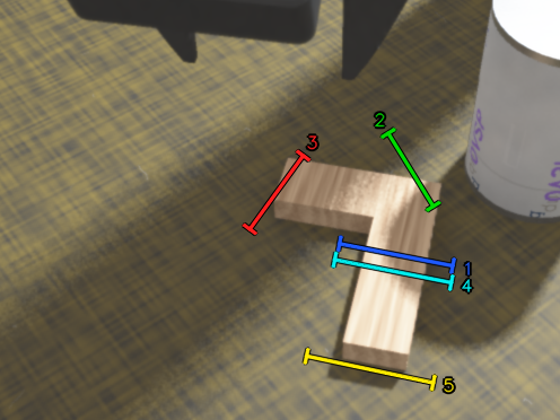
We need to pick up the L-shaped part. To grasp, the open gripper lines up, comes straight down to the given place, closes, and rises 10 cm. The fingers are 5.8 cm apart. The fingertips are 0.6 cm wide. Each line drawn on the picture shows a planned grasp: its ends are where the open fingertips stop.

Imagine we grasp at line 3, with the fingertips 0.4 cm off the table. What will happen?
A finger catches its edge, and pushes it aside.
